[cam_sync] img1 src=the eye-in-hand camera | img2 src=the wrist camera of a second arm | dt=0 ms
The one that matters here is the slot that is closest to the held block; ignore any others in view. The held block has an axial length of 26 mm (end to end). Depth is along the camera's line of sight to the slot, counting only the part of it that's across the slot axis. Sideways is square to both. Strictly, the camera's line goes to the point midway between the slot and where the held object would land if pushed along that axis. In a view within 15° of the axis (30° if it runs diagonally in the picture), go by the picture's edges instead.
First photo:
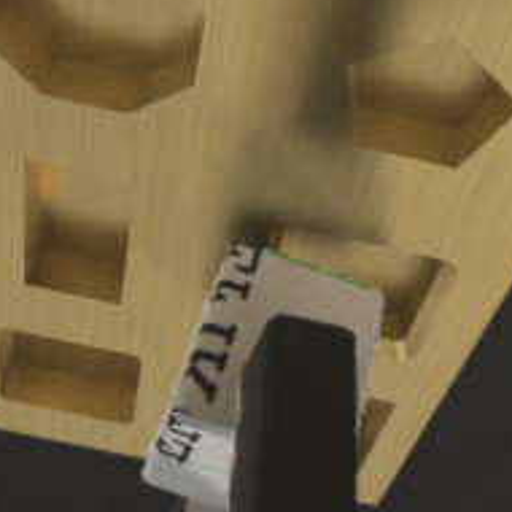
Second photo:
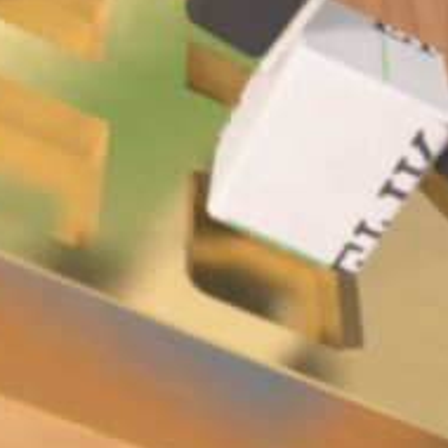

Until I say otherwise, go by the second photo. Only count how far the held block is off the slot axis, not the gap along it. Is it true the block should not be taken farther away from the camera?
Yes

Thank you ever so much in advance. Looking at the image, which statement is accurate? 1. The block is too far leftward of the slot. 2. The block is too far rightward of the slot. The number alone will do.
1

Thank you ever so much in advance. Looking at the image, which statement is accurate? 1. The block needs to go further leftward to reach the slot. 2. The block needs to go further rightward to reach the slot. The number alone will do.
2

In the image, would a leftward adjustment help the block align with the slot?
No

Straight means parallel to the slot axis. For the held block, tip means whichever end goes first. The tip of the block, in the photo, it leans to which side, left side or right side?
right

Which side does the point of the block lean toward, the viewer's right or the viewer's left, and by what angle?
The viewer's right, 5°

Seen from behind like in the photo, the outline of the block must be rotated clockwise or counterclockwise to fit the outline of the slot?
counterclockwise

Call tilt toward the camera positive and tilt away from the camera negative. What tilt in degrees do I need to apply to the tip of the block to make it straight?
-4°
